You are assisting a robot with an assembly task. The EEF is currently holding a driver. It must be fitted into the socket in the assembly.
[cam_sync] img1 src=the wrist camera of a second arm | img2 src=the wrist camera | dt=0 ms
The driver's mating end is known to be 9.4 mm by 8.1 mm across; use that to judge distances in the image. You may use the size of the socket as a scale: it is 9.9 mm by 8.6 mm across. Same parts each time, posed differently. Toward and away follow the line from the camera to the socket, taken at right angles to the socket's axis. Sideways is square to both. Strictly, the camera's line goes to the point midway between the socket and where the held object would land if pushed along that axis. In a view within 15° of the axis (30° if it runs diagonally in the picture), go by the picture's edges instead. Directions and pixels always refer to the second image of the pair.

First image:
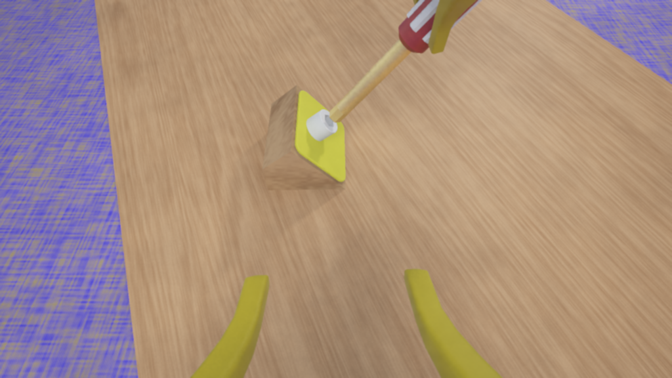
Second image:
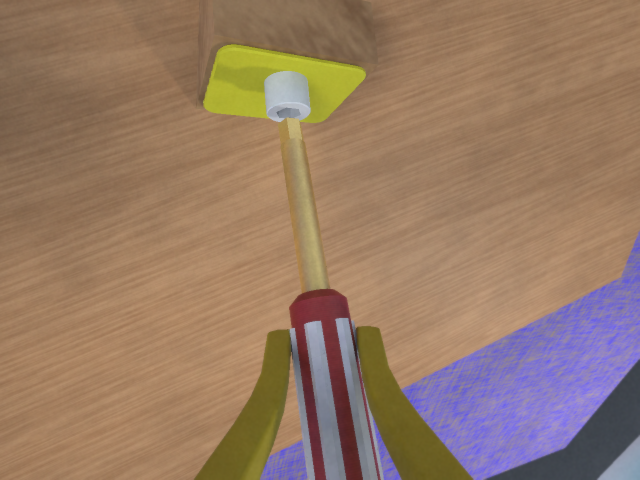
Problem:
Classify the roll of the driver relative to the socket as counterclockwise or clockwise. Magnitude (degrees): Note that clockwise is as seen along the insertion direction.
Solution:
2.4° counterclockwise

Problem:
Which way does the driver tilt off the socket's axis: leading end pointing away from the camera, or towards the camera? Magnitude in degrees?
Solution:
13.8° away

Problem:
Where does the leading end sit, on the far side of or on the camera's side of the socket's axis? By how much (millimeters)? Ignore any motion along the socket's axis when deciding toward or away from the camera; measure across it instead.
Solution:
0.1 mm to the far side
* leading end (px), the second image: (289, 123)
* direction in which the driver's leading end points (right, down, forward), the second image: [-0.16, -0.92, 0.35]
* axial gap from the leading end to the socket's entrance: 4.2 mm

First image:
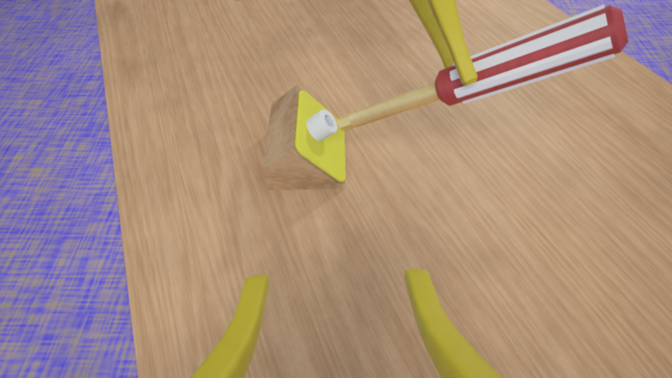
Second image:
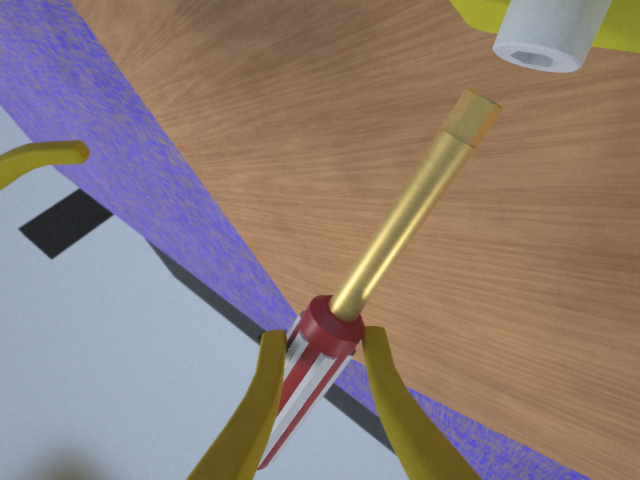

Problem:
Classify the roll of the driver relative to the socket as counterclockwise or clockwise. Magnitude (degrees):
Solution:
22.6° clockwise

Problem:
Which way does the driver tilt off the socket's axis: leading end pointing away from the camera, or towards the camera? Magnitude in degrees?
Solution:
5.6° towards

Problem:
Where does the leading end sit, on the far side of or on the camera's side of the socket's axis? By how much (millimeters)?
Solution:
4.2 mm to the far side
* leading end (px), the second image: (485, 97)
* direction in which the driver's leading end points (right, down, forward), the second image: [0.45, -0.78, -0.44]
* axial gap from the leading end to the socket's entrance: 8.3 mm

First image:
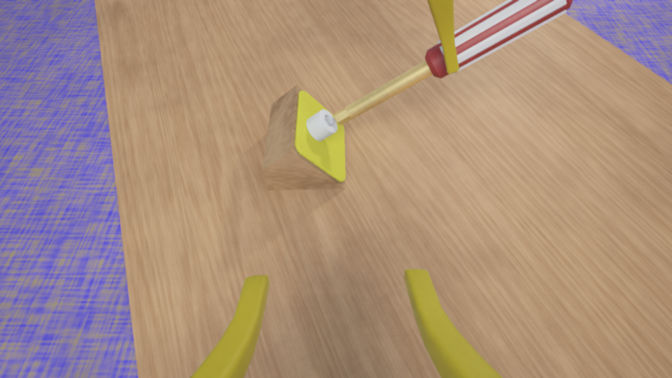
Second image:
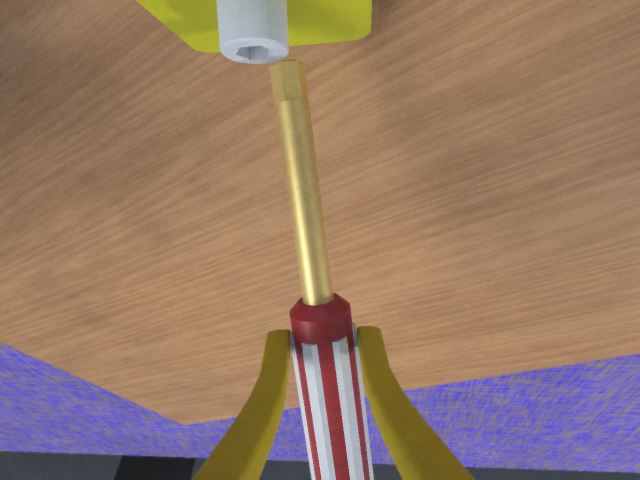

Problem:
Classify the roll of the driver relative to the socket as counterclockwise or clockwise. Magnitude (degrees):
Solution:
16.7° clockwise

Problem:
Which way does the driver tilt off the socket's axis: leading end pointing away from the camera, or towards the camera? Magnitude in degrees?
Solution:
5.1° towards

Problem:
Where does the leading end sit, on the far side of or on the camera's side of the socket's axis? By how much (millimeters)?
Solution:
5.7 mm to the far side
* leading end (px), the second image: (286, 63)
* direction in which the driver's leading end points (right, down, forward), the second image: [-0.12, -0.97, -0.22]
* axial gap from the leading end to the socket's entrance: 0.6 mm
